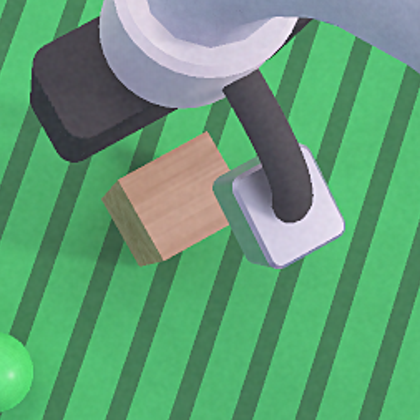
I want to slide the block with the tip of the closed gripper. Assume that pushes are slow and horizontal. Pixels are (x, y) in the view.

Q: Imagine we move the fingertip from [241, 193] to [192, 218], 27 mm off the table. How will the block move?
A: It slides, and turns clockwise by about 15° (seen from above).
